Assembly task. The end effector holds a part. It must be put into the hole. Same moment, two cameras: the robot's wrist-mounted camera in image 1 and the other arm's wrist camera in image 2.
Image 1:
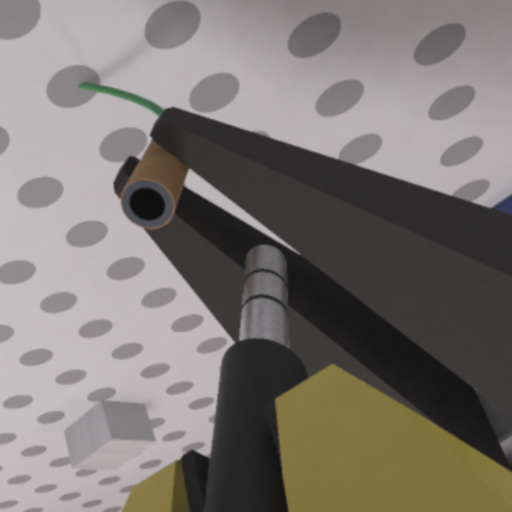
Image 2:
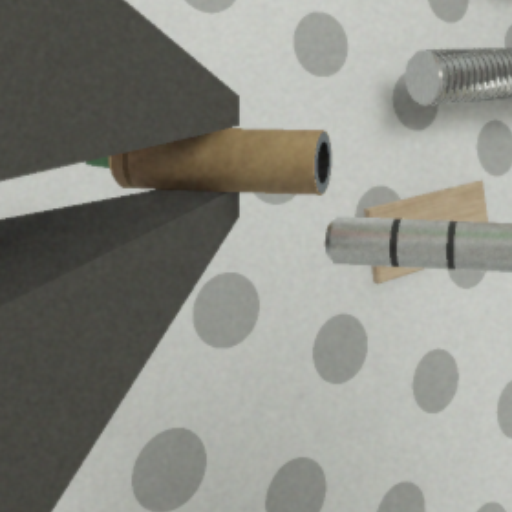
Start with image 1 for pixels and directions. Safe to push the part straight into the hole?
No. Shift the part 22.0 mm left and 1.0 mm toward the camera. Then push it straight in.
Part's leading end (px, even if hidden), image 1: (265, 259)
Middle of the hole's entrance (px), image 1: (147, 204)
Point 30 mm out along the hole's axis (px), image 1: (110, 285)
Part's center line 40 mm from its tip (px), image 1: (262, 431)
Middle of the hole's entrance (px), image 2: (323, 162)
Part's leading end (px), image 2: (329, 239)
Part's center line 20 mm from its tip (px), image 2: (475, 246)
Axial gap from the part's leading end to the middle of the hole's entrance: 6.8 mm
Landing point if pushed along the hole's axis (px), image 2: (281, 237)
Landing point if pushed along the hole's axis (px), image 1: (266, 240)
